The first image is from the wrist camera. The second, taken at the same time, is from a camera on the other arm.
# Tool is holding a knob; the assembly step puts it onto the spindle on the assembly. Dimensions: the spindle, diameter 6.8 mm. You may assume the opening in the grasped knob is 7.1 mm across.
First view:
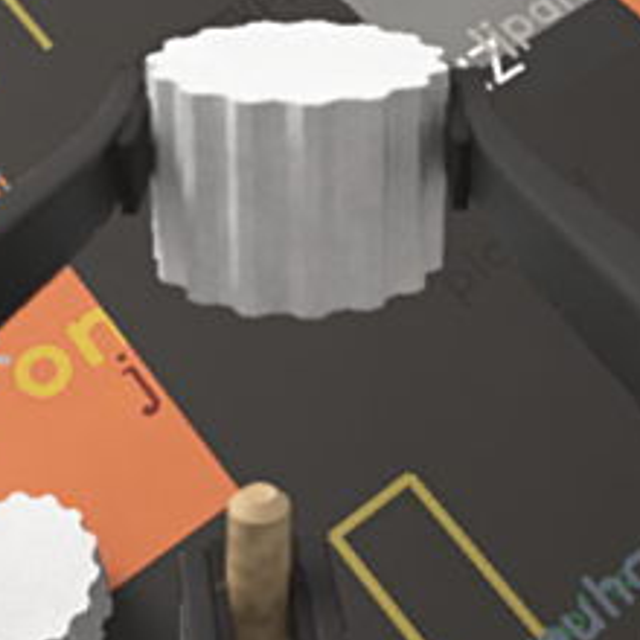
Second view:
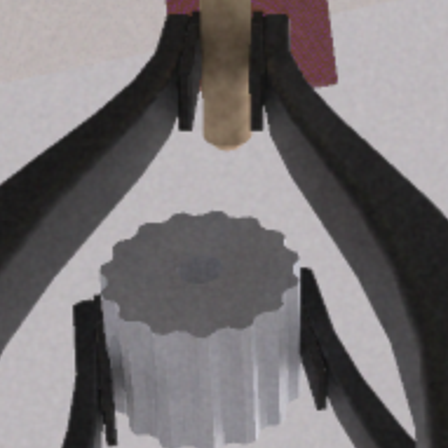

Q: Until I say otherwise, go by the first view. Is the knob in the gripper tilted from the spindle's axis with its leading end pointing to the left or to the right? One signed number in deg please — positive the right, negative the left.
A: 1.4

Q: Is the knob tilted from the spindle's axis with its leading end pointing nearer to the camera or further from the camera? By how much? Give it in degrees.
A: 0.0 degrees

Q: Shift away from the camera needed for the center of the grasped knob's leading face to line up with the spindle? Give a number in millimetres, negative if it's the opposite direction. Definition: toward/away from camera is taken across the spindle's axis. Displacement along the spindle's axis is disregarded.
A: -6

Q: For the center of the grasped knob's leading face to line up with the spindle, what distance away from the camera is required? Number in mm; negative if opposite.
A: -6
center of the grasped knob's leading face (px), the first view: [299, 253]
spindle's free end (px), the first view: [259, 492]
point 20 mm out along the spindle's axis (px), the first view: [261, 328]
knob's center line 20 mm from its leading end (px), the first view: [298, 77]
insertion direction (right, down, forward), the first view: [-0.04, 0.96, 0.29]
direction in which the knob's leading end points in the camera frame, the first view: [-0.01, 0.96, 0.29]
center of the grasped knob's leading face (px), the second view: [200, 268]
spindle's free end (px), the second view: [227, 144]
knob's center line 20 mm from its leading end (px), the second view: [206, 368]
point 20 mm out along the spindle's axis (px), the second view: [229, 260]
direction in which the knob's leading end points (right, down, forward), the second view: [-0.02, -0.91, -0.41]
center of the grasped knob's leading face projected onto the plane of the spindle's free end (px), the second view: [195, 124]
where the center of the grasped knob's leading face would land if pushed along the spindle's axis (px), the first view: [295, 461]
